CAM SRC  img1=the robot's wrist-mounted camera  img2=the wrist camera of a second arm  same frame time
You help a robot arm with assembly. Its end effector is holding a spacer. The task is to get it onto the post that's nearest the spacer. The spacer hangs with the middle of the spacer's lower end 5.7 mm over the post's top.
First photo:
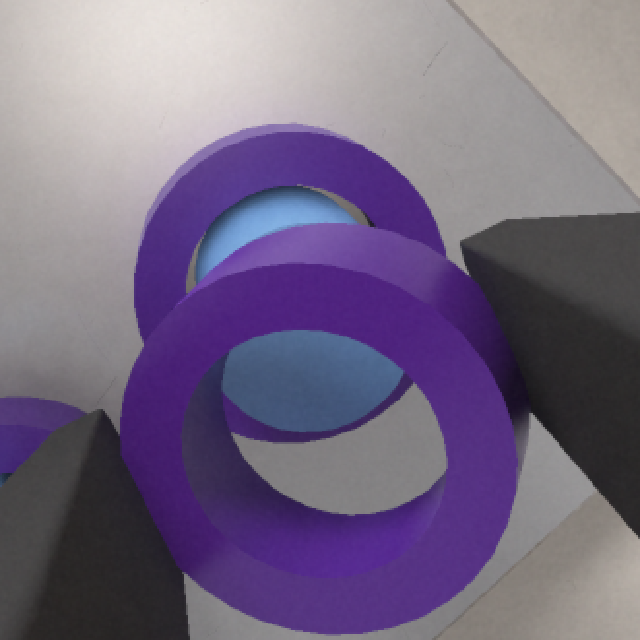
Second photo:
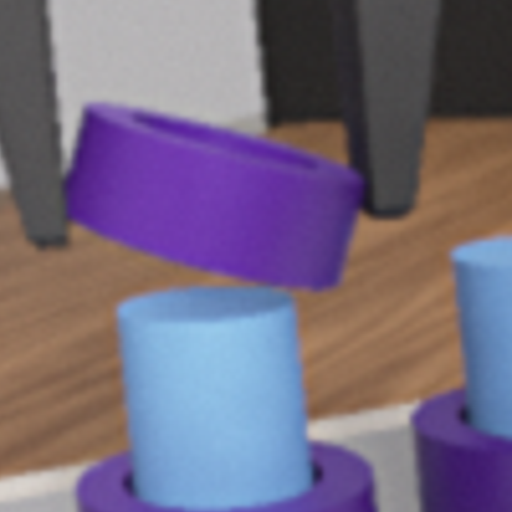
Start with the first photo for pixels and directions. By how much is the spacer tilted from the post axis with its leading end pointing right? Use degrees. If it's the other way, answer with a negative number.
18
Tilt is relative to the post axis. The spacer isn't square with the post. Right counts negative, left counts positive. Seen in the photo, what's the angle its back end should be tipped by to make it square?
-18°
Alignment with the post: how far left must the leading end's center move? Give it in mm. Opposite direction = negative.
2.5
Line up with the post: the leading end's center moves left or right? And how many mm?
2.5 mm left
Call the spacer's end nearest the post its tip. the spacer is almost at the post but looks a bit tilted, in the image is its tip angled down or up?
its tip is angled up.
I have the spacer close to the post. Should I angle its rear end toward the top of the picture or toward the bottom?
Top
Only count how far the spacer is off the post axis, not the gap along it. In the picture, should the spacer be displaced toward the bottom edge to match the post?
No
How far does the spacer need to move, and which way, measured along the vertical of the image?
5.5 mm toward the top
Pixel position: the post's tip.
[309, 329]
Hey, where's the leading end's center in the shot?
[341, 402]
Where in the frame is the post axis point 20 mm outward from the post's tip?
[333, 380]
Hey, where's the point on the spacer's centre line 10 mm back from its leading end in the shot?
[317, 446]
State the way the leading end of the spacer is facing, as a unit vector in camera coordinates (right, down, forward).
[0.30, -0.37, 0.88]
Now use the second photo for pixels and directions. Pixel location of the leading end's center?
[197, 244]
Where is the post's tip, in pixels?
[205, 303]
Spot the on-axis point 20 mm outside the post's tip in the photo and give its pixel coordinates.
[187, 126]
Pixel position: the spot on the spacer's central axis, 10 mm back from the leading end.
[218, 160]
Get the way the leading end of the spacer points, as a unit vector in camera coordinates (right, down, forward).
[-0.24, 0.97, 0.03]
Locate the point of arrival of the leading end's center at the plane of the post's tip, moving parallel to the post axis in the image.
[202, 293]
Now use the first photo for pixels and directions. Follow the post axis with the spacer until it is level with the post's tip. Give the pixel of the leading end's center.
[334, 387]
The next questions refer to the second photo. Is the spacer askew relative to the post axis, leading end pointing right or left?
Left
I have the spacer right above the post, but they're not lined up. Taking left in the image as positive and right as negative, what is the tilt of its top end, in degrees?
-20°
